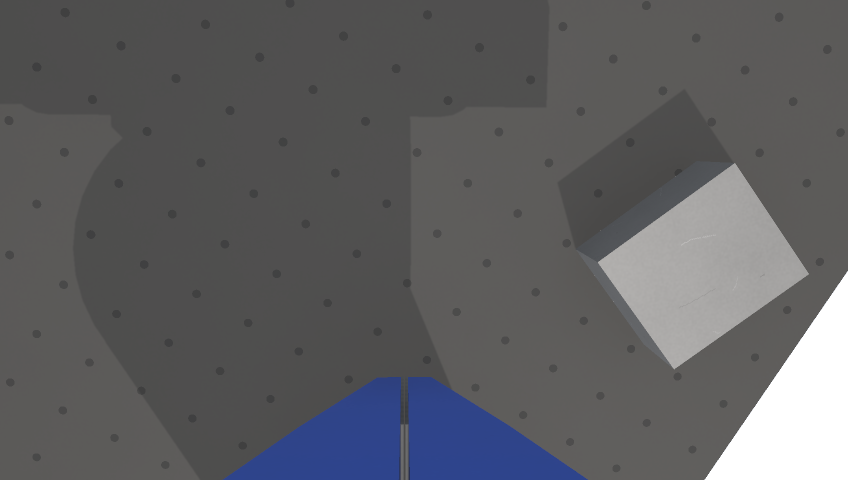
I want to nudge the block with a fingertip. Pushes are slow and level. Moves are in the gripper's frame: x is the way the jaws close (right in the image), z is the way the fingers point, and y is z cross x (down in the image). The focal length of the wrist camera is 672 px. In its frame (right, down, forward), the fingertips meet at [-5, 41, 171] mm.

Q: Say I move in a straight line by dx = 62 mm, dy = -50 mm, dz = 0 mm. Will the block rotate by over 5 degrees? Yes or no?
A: Yes

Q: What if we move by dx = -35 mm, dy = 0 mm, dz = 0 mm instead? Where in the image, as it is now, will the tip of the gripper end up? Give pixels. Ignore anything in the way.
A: [264, 403]
